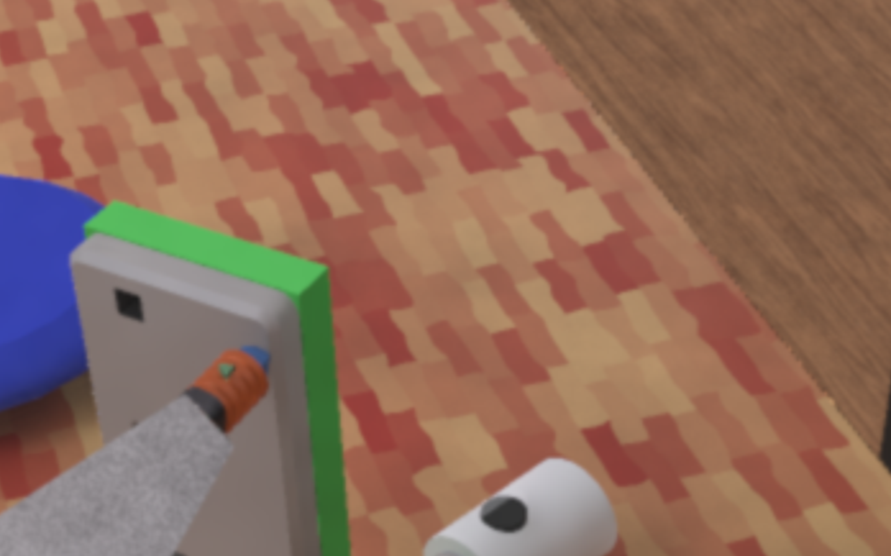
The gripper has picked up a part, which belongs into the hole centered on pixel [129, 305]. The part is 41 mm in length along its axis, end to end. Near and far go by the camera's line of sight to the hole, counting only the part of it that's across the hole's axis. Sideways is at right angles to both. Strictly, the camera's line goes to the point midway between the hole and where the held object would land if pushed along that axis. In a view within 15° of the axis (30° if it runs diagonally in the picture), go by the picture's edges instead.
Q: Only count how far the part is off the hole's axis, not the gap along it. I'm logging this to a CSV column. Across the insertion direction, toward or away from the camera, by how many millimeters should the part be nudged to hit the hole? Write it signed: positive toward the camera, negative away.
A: -19.9

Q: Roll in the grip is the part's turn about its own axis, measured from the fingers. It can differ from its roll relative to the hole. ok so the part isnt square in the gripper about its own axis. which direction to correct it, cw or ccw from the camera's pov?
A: cw

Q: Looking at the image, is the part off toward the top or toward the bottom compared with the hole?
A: It's off toward the bottom of the image.

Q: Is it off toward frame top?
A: No

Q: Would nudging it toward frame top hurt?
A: No
